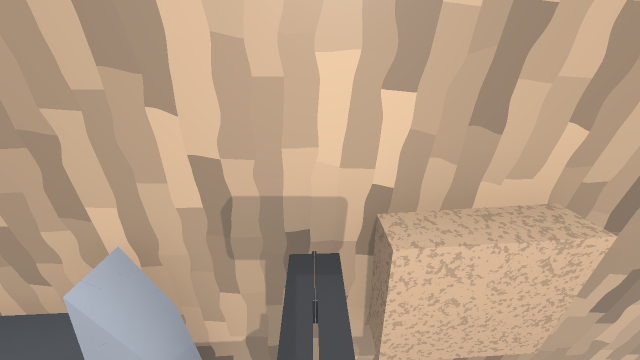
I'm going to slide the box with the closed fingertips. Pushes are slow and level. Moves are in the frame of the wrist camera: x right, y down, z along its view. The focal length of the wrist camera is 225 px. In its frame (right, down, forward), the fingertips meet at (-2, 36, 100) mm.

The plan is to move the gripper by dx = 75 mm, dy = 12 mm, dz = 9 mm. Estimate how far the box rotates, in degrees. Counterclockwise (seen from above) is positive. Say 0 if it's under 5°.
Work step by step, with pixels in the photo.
The push goes from (314, 261) to (471, 280).
In the photo, it goes mostly right.
The center of mass is at (462, 288). Projected to the push's height, it's at (471, 302).
The push's line passes above the center of mass.
Pushing right, above the center of mass, turns it clockwise.
Answer: -18
